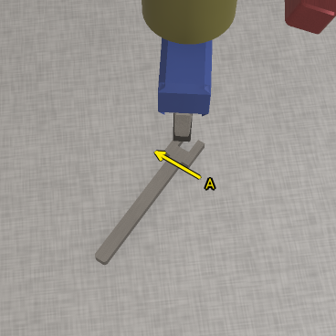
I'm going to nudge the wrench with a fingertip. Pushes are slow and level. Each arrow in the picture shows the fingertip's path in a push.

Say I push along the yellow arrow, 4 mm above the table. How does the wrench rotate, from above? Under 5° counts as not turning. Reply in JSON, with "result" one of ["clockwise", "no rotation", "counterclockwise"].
{"result": "counterclockwise"}
